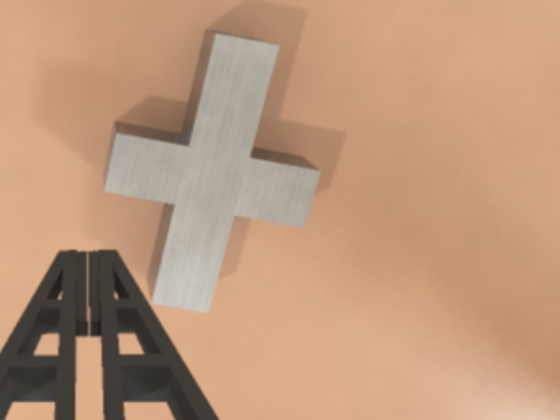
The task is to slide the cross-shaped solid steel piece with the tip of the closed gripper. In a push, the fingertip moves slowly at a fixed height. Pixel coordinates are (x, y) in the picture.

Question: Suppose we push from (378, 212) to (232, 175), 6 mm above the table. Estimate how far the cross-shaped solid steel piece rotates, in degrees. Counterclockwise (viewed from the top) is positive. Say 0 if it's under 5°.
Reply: 0
